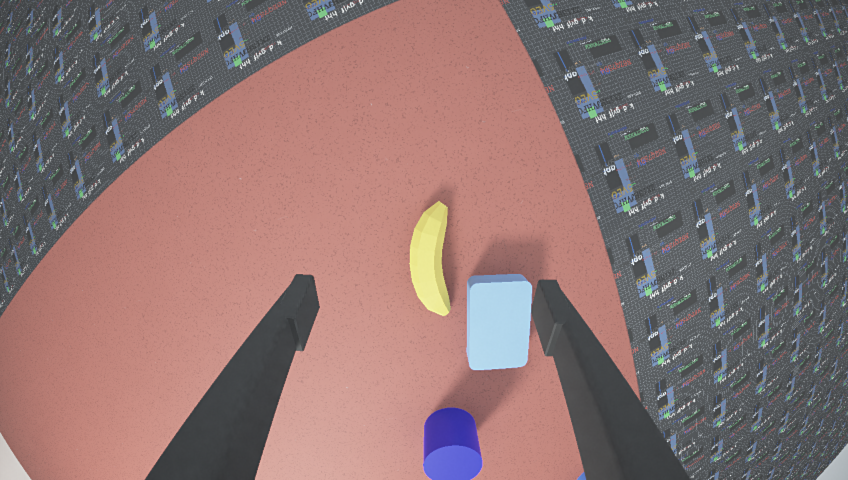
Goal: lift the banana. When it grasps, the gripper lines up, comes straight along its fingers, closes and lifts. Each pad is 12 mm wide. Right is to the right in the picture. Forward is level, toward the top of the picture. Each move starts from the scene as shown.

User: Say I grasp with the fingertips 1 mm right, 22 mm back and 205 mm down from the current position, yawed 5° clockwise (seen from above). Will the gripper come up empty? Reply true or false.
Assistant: false

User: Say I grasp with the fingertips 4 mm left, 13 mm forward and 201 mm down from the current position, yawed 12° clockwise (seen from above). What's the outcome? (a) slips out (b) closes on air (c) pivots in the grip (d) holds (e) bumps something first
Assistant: a

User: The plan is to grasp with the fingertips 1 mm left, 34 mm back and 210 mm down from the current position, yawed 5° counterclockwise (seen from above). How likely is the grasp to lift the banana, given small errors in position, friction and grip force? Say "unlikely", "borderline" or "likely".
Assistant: likely

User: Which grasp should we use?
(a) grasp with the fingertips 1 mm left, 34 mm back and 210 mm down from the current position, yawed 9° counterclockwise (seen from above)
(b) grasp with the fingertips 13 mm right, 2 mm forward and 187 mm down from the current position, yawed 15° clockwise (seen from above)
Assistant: (a)

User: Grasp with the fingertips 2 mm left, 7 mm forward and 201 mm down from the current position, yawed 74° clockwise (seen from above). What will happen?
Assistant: A finger hits the banana on the way in.

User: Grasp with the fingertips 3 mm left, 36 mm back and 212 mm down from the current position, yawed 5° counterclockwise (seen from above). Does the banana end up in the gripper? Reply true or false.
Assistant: true

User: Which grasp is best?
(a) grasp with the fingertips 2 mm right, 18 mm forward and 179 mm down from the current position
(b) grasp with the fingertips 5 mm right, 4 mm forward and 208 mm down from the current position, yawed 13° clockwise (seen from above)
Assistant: (b)
